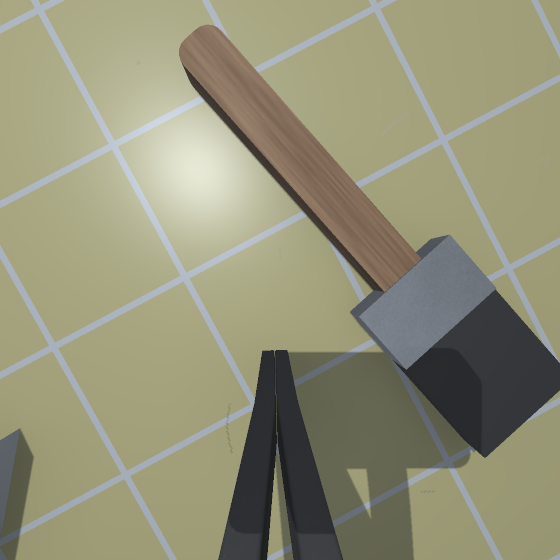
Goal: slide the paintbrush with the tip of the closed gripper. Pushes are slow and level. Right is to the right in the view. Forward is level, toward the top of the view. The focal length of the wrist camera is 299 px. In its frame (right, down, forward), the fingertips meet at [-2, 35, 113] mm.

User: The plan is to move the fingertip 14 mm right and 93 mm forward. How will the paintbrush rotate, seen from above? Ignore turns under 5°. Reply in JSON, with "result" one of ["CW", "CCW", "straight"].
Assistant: {"result": "CW"}

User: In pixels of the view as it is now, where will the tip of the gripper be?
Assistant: [312, 122]

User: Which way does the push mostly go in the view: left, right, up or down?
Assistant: up
